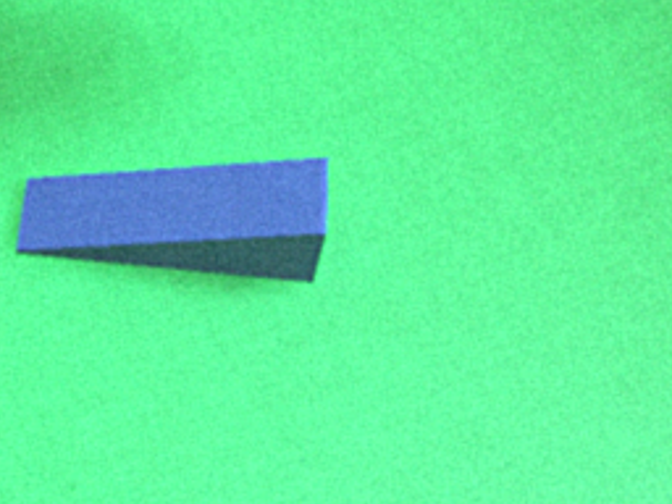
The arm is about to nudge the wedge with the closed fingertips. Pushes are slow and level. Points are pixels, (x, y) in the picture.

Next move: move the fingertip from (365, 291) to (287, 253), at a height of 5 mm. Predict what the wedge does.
It slides along with almost no turn.
